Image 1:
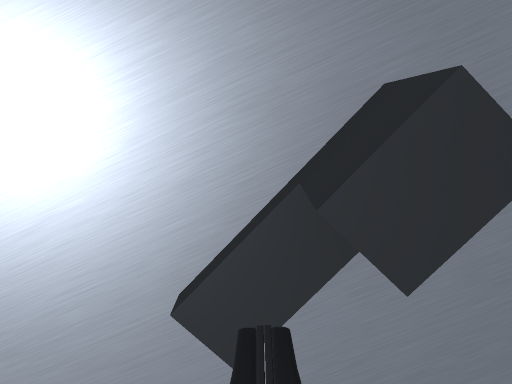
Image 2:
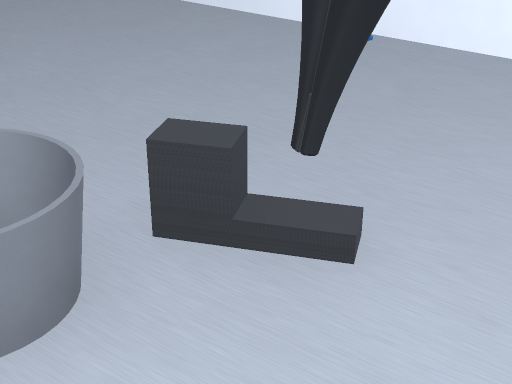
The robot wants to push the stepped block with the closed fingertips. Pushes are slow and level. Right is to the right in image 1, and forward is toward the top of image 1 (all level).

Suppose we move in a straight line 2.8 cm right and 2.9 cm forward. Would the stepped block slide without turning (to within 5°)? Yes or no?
Yes
